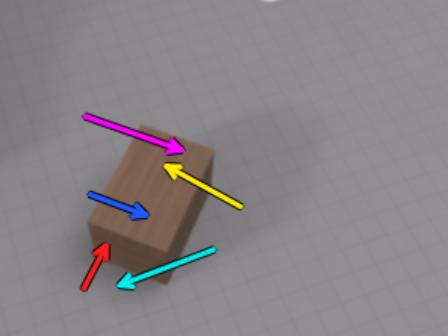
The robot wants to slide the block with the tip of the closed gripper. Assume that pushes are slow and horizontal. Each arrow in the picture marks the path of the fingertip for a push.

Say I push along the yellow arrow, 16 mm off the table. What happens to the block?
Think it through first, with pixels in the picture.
The push goes from [240, 206] to [166, 166].
In the picture, it goes mostly left.
The center of mass is at [154, 204].
The push's line passes above the center of mass.
Pushing left, above the center of mass, turns it counterclockwise.
Answer: It slides, and turns counterclockwise by about 45° (seen from above).
